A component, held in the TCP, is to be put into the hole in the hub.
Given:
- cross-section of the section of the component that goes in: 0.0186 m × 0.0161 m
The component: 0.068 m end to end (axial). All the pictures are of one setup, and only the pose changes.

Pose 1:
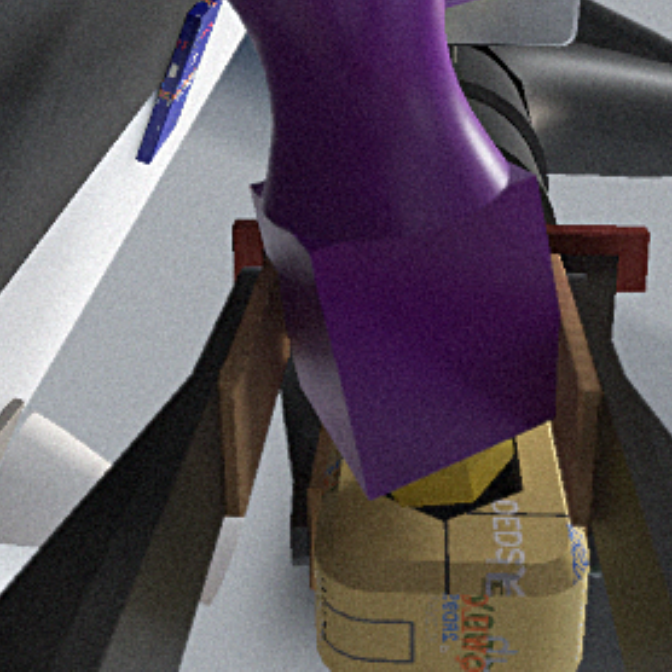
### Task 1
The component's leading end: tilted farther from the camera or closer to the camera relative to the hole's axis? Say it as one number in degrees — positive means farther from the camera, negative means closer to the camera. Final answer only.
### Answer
-1
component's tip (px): [443, 463]
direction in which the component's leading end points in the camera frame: [0.20, 0.95, 0.25]

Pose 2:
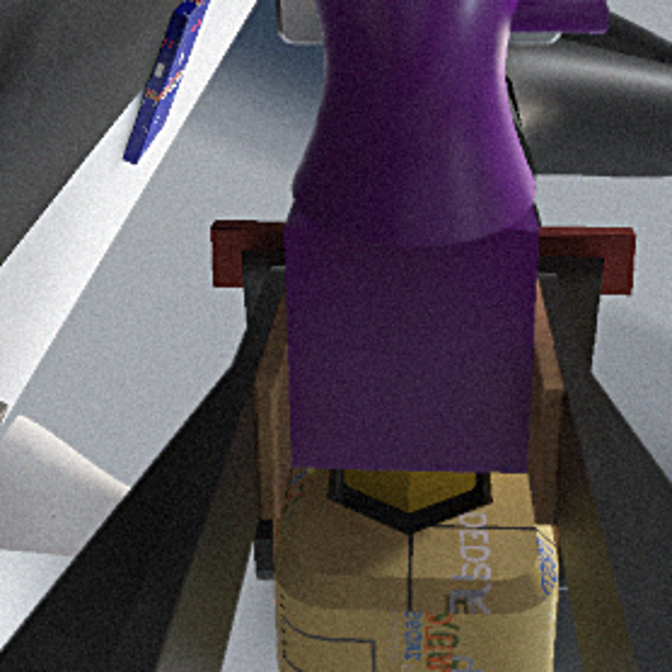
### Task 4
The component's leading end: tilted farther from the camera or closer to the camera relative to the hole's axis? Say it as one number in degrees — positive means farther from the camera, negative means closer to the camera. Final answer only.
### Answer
0
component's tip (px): [410, 464]
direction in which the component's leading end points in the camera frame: [-0.01, 0.96, 0.28]

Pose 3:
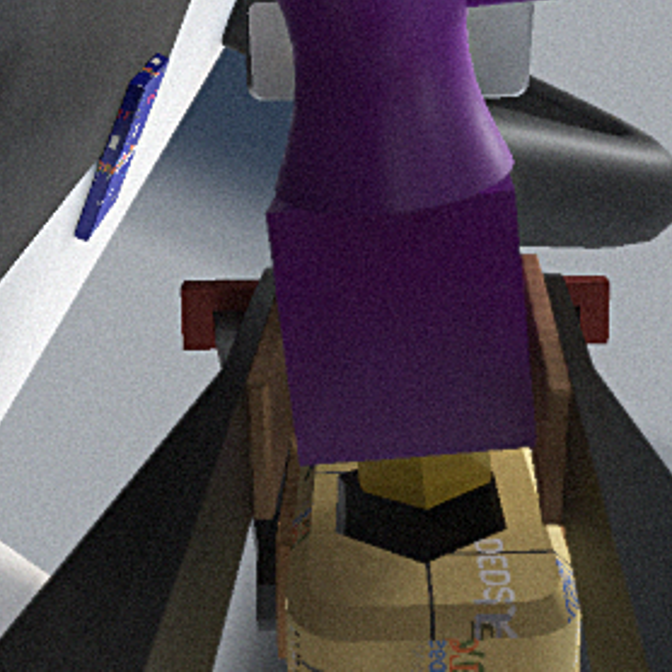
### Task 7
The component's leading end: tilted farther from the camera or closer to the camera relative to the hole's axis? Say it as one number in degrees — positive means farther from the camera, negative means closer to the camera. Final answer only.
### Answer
0
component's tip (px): [426, 466]
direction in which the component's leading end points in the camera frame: [0.10, 0.98, 0.18]

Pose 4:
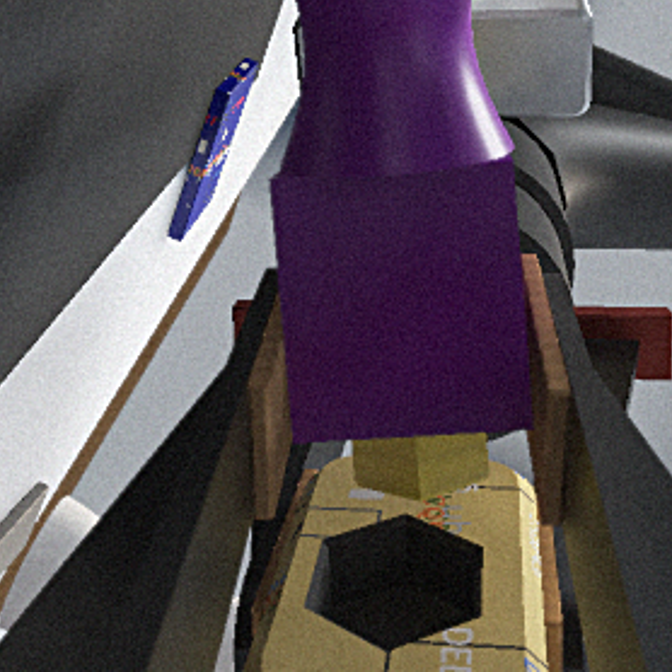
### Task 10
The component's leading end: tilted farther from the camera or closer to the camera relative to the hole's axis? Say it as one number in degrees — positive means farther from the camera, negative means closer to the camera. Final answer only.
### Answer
-8
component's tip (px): [423, 466]
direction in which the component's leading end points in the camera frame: [0.08, 0.99, 0.06]

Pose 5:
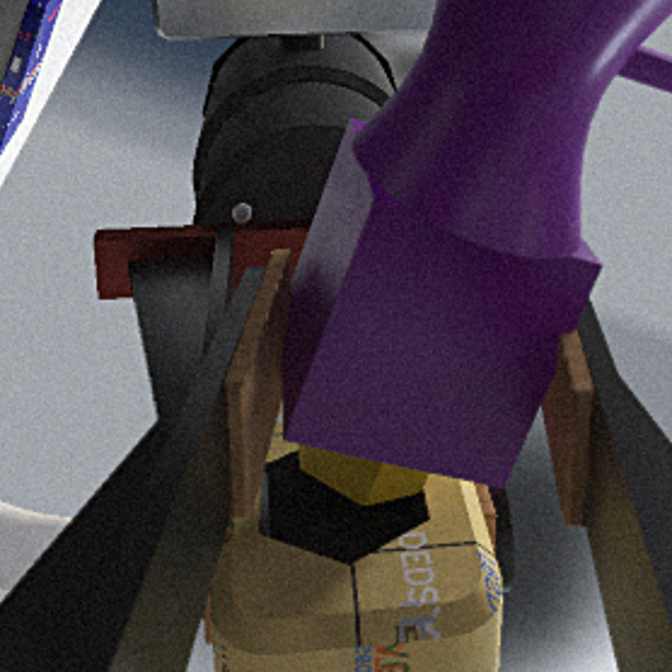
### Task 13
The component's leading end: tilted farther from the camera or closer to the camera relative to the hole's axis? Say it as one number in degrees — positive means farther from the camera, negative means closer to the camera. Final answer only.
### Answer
-3
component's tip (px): [356, 457]
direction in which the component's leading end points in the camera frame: [-0.34, 0.91, 0.22]
